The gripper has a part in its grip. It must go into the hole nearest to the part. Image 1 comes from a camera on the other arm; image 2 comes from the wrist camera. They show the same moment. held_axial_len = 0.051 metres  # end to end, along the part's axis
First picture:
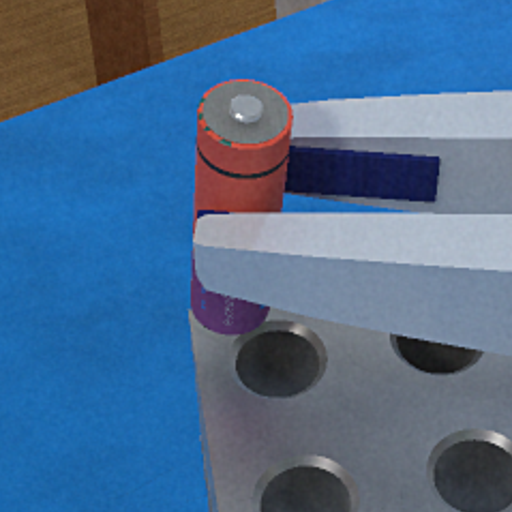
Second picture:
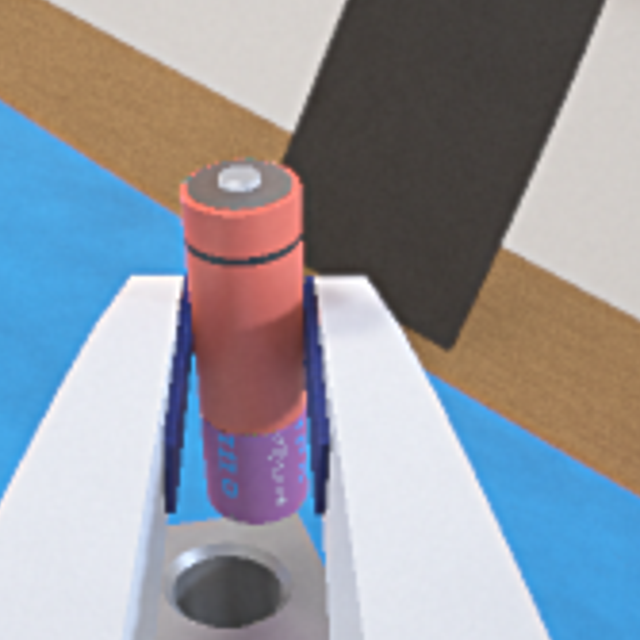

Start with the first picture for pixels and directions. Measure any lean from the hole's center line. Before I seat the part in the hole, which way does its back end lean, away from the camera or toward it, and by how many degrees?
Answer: Toward the camera, by 4 degrees.
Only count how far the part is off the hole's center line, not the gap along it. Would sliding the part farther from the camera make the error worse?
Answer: Yes
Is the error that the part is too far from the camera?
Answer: Yes
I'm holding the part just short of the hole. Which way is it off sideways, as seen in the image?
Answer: Left.
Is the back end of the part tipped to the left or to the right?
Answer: right
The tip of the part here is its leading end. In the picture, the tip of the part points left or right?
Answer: left
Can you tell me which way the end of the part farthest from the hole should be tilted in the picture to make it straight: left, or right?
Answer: Left
